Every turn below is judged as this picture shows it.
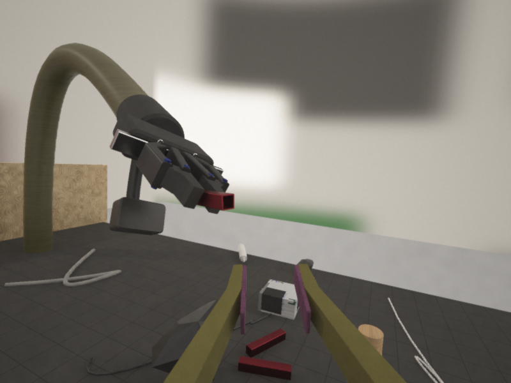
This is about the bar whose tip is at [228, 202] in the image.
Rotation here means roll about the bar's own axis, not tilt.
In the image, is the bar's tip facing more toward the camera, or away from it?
toward

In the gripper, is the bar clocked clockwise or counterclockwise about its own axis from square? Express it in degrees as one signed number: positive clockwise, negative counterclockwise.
-18

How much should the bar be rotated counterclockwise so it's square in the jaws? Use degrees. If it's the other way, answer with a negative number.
-18
